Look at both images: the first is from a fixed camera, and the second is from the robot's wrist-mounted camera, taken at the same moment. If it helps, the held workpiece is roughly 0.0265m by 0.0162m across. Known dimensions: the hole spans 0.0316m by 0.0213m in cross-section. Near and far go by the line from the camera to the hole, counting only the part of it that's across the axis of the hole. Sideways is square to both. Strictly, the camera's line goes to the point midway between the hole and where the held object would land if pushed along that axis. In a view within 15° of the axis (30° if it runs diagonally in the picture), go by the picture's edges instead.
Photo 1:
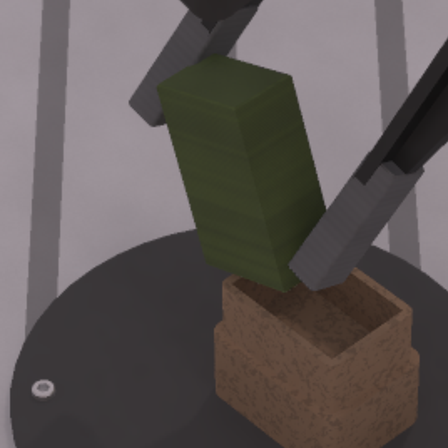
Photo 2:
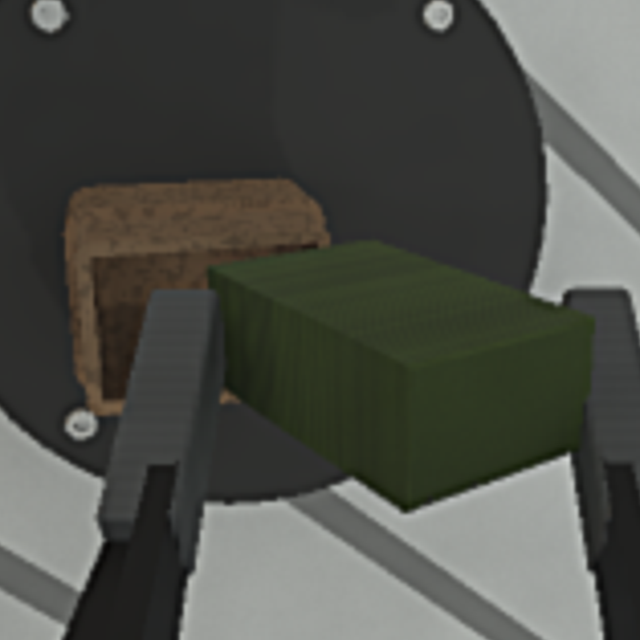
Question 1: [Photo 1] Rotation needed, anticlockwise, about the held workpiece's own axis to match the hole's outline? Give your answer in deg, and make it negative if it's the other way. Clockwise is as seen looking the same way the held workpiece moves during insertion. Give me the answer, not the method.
0
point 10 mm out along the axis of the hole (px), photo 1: (316, 264)
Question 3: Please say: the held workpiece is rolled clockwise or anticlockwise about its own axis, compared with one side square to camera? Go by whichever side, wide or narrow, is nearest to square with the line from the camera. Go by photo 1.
anticlockwise
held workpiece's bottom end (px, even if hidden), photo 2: (292, 306)
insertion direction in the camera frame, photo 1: [0.05, 0.70, 0.71]
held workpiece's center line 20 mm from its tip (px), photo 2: (372, 345)
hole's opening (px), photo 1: (316, 297)
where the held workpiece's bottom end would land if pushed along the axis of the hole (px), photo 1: (272, 277)
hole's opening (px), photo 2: (211, 321)
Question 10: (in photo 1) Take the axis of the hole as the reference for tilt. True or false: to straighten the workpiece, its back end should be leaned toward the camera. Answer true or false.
true
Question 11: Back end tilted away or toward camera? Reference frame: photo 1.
away
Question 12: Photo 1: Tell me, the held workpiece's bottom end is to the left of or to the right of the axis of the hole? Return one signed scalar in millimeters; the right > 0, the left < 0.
-10
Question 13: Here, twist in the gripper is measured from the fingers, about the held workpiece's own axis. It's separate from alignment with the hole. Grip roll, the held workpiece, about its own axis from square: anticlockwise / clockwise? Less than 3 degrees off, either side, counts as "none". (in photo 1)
none
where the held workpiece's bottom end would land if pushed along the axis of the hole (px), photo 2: (287, 297)
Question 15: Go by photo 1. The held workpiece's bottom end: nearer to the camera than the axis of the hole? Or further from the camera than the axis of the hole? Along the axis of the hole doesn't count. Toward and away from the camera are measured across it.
further
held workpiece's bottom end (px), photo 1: (272, 262)
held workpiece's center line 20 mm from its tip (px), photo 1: (250, 183)
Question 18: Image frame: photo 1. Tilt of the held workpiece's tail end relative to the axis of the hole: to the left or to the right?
left
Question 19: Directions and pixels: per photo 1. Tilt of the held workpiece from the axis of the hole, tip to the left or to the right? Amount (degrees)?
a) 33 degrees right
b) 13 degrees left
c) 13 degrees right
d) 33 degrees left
c
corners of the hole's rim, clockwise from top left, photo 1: (231, 283), (301, 237), (402, 310), (332, 359)
